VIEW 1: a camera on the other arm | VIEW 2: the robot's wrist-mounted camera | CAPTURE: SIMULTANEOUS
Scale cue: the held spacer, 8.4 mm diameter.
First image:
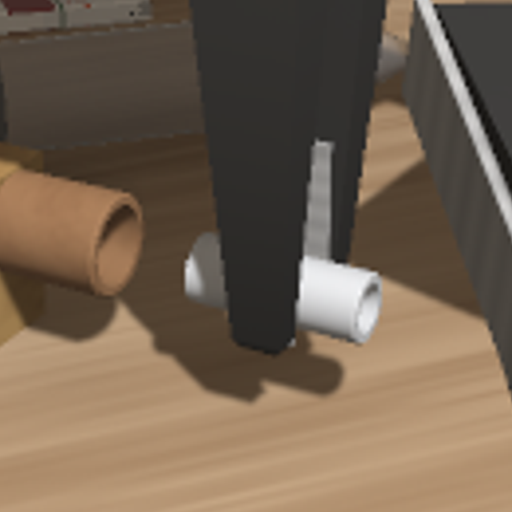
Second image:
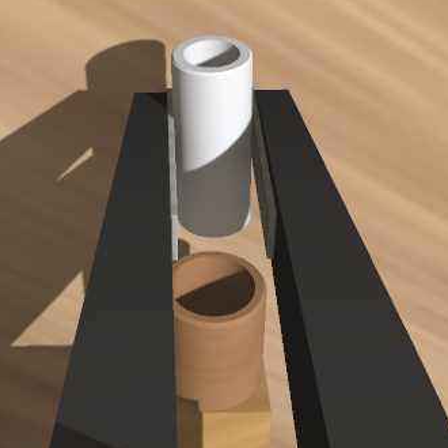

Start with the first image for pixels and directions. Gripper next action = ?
It's lined up and straight, so guide it straight in.
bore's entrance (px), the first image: (118, 246)
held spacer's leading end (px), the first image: (200, 266)
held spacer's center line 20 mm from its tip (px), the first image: (362, 307)
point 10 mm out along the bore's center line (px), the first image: (192, 264)
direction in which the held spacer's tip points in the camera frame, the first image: [-0.81, -0.17, 0.56]
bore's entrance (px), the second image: (212, 285)
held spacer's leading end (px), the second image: (213, 213)
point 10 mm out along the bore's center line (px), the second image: (213, 221)
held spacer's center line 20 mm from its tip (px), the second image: (211, 60)
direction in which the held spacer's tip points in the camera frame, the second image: [0.06, 0.85, 0.53]
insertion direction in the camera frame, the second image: [0.04, 0.84, 0.54]
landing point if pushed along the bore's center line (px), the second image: (212, 284)
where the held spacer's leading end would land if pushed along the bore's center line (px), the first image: (118, 246)
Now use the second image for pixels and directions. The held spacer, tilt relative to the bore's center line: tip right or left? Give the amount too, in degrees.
right, 1°
